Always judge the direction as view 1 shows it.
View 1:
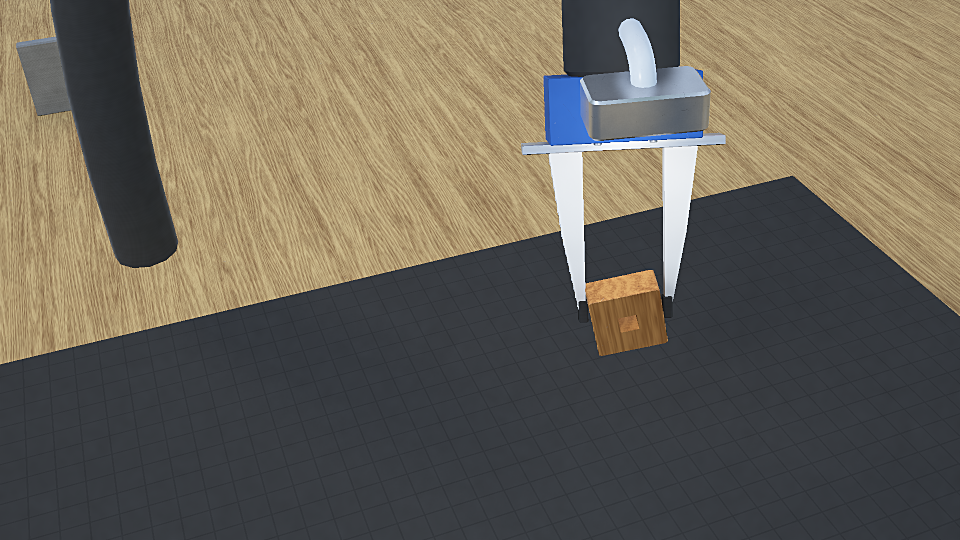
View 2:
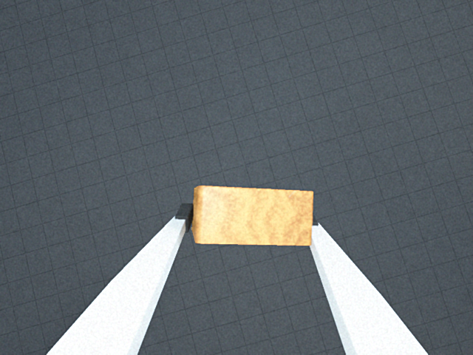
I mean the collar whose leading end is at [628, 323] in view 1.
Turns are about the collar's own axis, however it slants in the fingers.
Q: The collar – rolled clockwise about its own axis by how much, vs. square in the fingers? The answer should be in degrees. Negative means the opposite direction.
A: -11
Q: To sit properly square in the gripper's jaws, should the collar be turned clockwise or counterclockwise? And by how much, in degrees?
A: Clockwise, 11°
